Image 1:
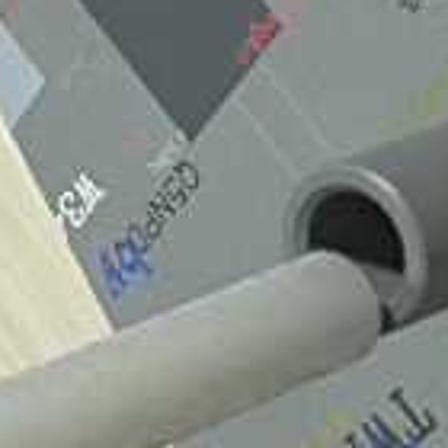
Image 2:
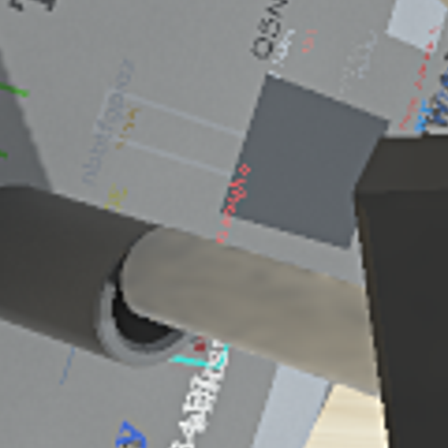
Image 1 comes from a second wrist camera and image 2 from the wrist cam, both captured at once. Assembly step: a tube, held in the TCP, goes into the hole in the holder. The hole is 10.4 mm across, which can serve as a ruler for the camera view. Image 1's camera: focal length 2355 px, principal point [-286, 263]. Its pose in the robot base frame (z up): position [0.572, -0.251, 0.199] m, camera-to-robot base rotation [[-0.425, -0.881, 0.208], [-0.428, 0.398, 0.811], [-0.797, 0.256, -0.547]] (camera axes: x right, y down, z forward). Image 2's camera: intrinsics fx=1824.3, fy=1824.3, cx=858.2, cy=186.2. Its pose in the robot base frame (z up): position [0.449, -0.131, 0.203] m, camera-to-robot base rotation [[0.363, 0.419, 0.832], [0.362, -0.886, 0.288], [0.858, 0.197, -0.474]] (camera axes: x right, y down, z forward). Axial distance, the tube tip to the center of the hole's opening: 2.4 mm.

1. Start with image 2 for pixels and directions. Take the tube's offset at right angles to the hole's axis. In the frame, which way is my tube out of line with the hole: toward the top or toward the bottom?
top
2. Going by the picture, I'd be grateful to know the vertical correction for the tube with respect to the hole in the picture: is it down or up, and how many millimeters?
Down, 2.8 mm
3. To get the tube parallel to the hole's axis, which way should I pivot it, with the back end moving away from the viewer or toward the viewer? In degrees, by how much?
away, 1 degree
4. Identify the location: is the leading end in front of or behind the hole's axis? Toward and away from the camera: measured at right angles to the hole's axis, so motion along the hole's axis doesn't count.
in front
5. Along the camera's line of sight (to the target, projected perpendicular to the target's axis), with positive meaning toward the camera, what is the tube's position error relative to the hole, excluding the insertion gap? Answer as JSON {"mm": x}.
{"mm": 3.2}
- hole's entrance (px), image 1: [349, 252]
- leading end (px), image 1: [332, 308]
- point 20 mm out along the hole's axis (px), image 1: [186, 315]
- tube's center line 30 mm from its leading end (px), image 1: [83, 414]
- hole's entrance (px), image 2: [157, 299]
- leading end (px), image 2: [160, 272]
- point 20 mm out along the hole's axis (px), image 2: [288, 343]
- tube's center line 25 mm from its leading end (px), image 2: [327, 327]
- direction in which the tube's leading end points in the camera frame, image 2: [-0.85, -0.20, 0.49]
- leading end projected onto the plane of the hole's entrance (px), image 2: [145, 267]
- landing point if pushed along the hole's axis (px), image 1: [351, 300]
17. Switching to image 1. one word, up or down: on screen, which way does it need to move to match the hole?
up
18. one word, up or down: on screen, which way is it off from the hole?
down
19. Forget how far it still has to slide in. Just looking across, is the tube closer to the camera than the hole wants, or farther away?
farther away
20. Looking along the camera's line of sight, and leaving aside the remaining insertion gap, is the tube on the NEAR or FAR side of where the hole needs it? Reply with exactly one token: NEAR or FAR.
FAR
